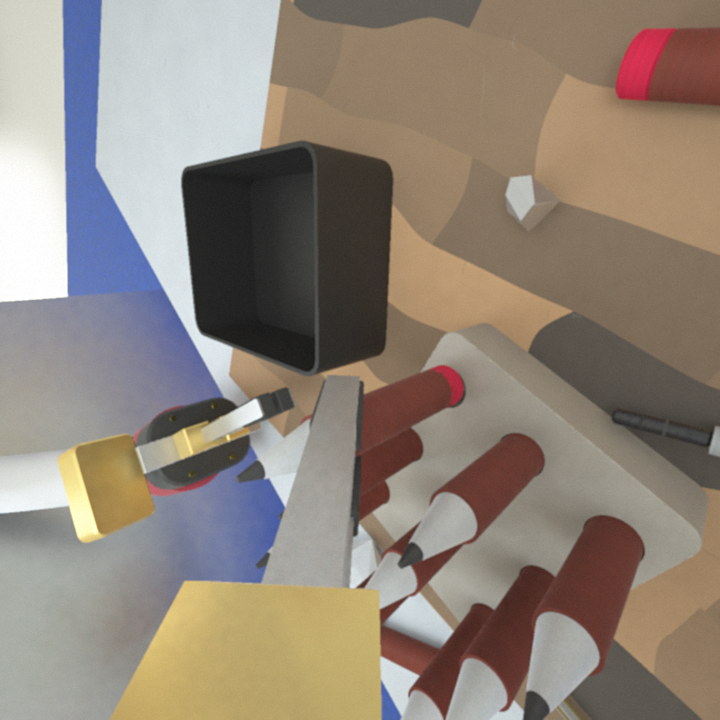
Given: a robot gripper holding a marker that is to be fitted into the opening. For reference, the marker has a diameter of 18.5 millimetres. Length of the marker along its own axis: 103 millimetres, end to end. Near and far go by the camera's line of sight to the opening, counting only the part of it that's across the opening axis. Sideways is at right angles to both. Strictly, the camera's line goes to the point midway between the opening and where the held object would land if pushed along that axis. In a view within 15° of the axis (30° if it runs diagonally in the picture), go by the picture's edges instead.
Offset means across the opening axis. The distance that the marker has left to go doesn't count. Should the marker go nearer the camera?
No

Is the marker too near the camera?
Yes

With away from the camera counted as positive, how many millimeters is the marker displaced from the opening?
-2.5 mm

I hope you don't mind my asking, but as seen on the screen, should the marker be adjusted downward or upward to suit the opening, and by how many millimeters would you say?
Downward, 1.4 mm
